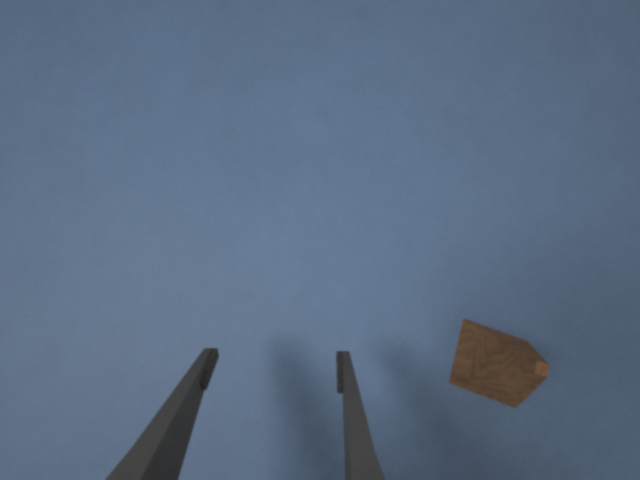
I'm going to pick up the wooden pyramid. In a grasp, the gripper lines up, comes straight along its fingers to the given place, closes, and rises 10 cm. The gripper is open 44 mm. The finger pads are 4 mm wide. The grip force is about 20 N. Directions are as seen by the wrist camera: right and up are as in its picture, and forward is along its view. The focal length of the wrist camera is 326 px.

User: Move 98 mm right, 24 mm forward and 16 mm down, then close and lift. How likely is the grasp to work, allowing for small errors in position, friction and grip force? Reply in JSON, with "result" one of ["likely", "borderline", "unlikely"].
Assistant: {"result": "likely"}

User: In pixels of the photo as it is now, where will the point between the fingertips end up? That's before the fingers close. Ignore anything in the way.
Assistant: [504, 369]

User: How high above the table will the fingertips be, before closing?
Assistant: 10 mm

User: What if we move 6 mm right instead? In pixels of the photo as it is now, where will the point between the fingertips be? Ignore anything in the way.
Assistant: [292, 353]

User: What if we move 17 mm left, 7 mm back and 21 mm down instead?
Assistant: [227, 417]

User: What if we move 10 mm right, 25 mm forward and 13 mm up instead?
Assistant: [306, 304]
